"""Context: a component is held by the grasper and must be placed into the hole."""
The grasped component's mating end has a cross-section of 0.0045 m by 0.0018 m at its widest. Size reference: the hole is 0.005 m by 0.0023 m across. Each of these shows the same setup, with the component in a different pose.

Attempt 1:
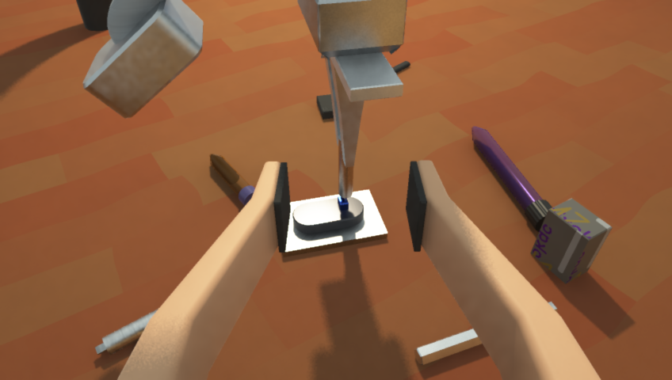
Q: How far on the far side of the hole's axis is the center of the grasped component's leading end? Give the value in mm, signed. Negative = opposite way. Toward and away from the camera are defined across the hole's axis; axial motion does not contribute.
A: 0.2
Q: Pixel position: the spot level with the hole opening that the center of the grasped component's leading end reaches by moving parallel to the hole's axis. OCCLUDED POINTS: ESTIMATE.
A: [345, 199]

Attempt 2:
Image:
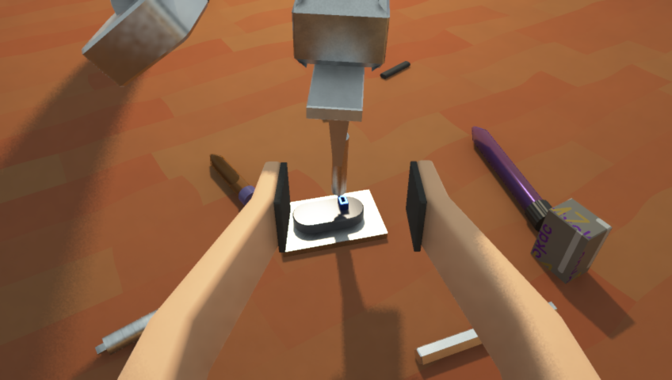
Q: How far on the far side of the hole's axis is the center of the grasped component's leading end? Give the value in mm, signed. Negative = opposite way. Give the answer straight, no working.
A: -0.9
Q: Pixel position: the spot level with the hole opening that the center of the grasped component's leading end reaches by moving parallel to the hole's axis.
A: [338, 200]

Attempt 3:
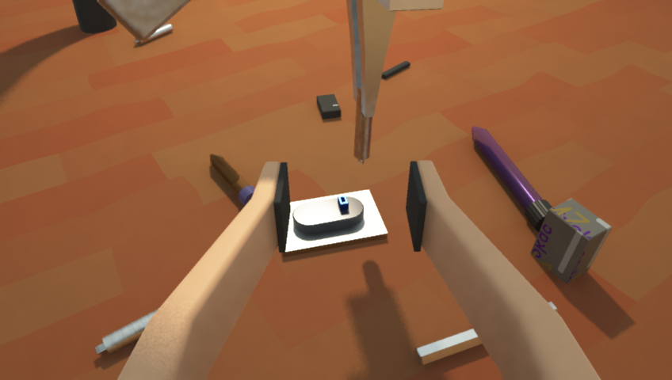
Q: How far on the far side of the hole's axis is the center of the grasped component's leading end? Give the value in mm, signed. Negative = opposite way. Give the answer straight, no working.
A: 3.4
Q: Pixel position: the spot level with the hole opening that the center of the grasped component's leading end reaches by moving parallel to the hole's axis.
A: [359, 196]

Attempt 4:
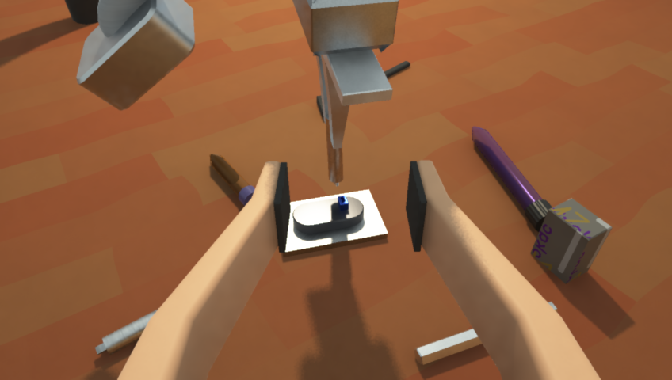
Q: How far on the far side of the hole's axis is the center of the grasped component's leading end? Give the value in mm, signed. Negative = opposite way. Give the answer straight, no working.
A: 9.3
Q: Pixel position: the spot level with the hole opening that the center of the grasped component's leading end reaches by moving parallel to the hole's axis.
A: [336, 189]
